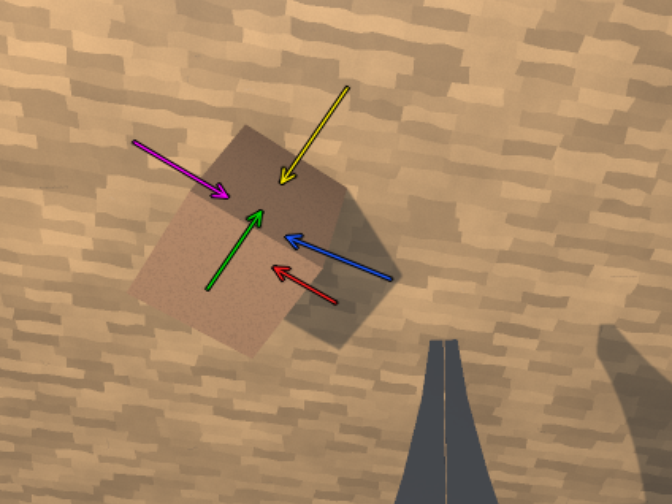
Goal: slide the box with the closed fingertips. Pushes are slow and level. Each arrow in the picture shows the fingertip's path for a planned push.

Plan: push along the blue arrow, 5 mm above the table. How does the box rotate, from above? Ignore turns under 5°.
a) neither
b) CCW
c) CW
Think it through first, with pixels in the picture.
The push goes from (390, 279) to (287, 237).
In the picture, it goes mostly left.
The center of mass is at (248, 234). Projected to the push's height, it's at (266, 202).
The push's line passes below the center of mass.
Pushing left, below the center of mass, turns it clockwise.
Answer: c
